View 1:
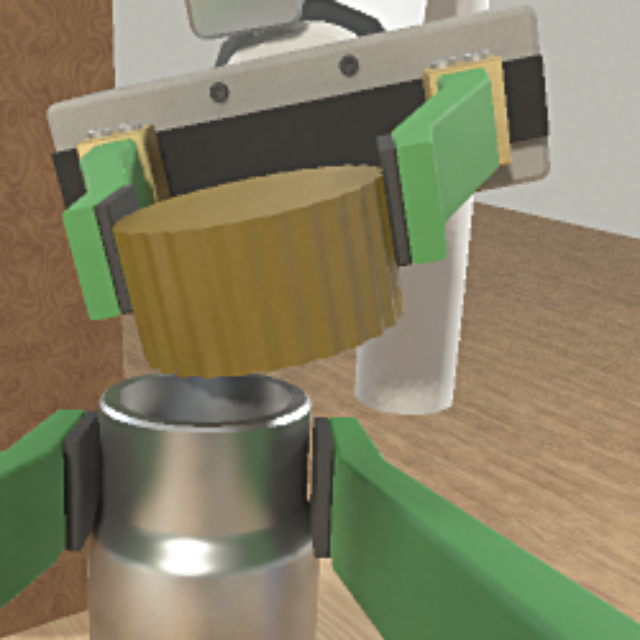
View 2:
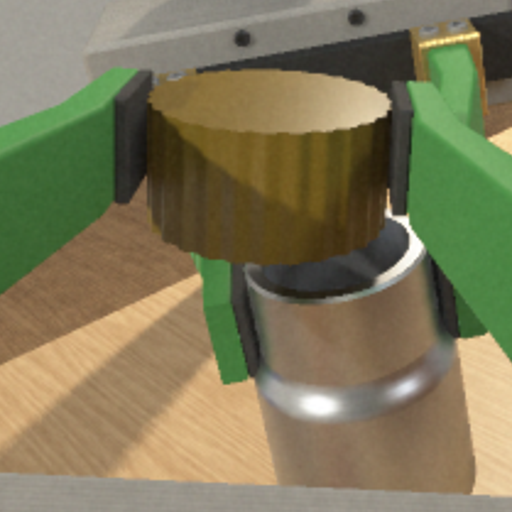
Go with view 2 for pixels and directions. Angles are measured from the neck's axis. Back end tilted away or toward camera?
away
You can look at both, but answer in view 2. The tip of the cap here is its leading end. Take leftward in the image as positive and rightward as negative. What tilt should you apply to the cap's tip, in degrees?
-12.7°
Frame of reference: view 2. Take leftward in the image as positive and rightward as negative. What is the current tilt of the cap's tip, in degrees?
12.7°
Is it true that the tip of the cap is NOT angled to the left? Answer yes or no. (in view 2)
no
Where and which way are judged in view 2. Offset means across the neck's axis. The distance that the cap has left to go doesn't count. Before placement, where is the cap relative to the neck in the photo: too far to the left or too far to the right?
It's too far to the left.
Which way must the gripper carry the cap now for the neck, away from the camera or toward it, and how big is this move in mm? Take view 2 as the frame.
Away from the camera, 2 mm.
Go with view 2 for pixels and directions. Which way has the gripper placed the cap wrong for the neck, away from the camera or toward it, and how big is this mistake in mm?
Toward the camera, 2 mm.
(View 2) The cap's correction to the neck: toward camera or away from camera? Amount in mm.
Away from camera, 2 mm.
